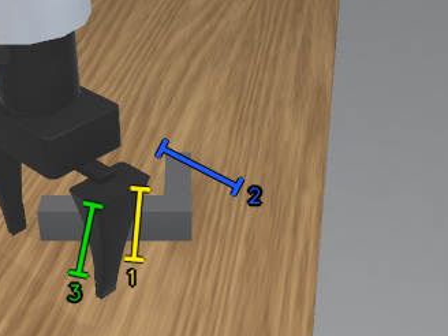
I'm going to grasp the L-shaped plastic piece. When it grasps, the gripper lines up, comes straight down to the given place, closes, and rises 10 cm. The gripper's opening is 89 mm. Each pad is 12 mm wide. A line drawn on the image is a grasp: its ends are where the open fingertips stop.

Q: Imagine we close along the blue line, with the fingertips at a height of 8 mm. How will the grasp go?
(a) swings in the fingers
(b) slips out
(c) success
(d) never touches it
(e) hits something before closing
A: d
